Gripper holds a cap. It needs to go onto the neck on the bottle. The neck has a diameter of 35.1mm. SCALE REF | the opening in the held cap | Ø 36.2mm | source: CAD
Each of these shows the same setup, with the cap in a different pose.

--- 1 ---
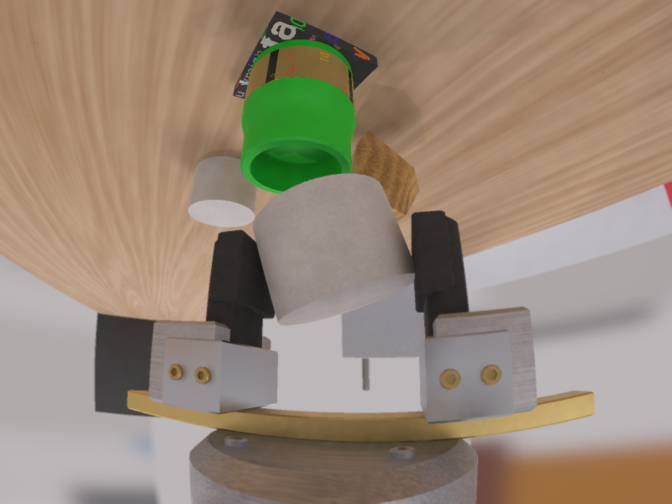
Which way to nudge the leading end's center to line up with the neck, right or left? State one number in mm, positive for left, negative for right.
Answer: 7.3
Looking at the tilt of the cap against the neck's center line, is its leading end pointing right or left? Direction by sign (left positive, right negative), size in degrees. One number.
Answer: 17
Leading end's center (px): [319, 212]
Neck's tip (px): [295, 171]
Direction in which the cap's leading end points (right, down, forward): [-0.31, -0.90, 0.30]

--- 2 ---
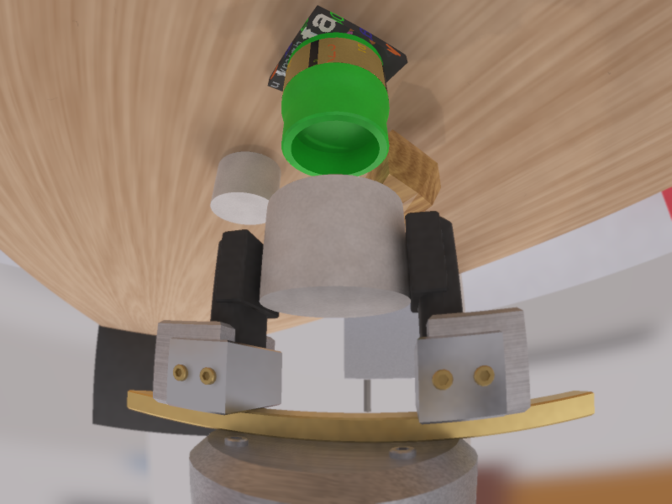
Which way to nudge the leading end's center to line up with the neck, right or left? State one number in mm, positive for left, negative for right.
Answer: 0.0
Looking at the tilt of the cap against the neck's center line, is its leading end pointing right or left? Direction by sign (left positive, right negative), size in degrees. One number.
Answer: 0
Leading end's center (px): [335, 212]
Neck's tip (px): [335, 151]
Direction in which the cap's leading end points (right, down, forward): [0.00, -0.93, 0.36]

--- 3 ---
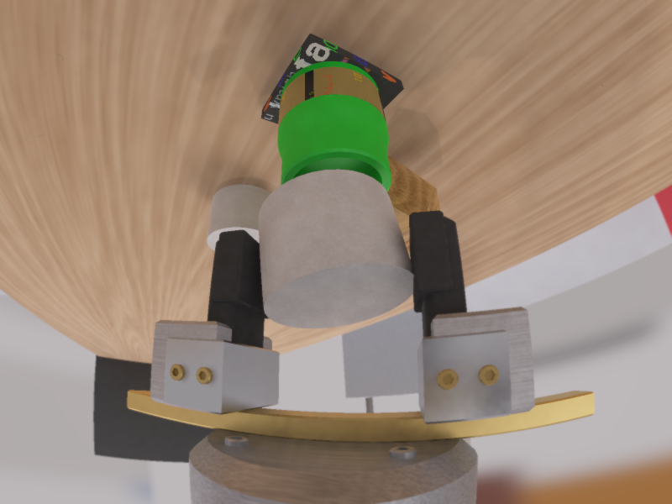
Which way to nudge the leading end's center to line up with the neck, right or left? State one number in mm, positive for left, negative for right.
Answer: -4.0
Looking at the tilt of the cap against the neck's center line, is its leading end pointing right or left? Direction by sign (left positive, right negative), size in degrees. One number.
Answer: 7
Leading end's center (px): [325, 216]
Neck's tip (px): [336, 187]
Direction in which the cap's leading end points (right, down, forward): [-0.17, -0.85, 0.51]

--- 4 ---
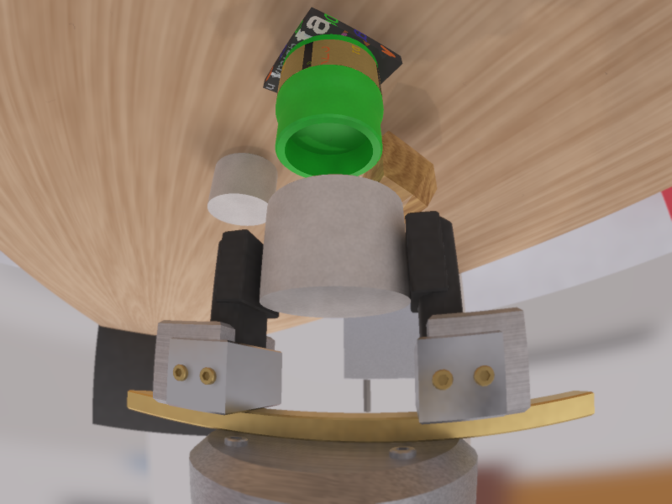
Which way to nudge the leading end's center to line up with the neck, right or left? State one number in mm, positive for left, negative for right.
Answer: 2.1
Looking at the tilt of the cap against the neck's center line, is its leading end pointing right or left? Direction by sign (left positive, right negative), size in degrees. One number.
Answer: 0
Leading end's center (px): [335, 212]
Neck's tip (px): [328, 153]
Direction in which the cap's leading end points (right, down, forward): [0.00, -0.93, 0.36]

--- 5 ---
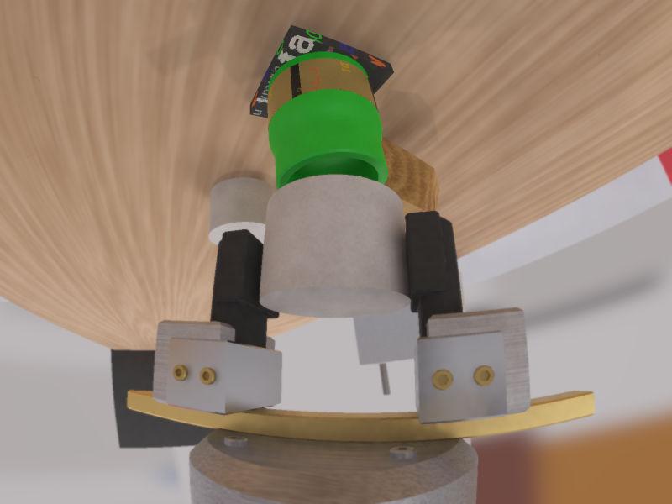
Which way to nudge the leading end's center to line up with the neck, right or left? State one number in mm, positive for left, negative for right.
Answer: -0.6
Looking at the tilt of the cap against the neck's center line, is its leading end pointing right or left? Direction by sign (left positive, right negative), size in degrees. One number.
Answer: -7
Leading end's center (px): [335, 212]
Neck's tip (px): [333, 184]
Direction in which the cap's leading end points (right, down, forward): [0.00, -0.93, 0.36]

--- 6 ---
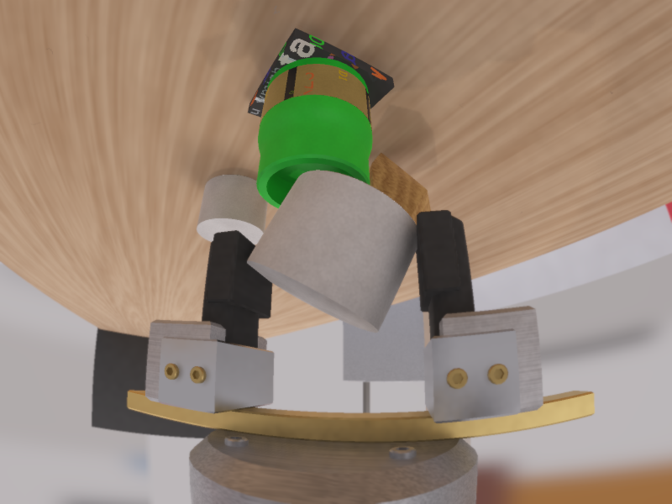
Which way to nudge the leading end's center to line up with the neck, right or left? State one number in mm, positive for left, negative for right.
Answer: 13.0
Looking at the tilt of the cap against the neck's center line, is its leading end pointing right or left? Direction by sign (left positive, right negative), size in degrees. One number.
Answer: -27
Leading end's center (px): [356, 214]
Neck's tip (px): [313, 190]
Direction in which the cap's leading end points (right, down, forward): [0.46, -0.85, 0.26]

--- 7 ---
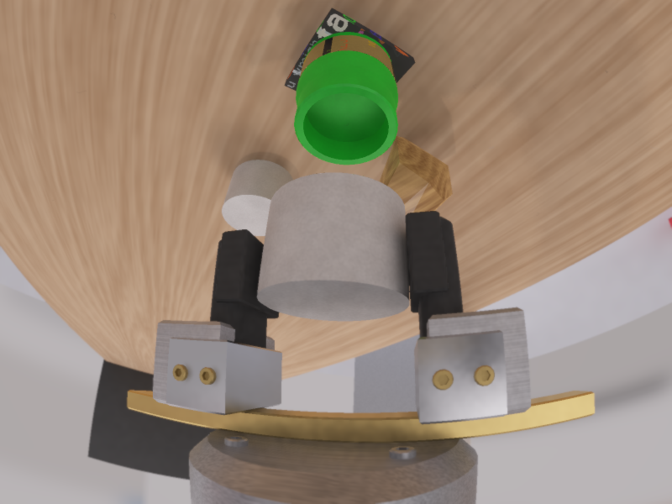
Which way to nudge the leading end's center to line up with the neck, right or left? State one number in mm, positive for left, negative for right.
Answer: -1.4
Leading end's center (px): [337, 213]
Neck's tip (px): [345, 129]
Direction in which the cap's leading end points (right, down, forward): [0.04, -0.91, 0.41]

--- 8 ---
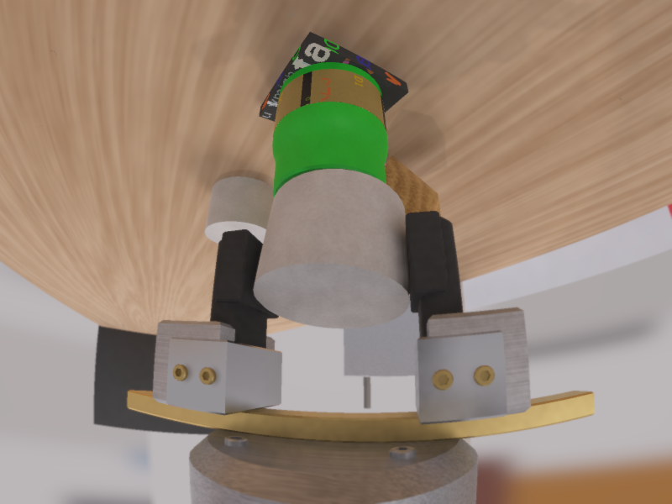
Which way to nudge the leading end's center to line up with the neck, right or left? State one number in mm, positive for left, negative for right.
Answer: 2.5
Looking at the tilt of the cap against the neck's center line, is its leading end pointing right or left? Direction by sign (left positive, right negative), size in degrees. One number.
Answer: -4
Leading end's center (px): [338, 216]
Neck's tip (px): [330, 198]
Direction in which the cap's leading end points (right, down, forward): [0.07, -0.84, 0.53]
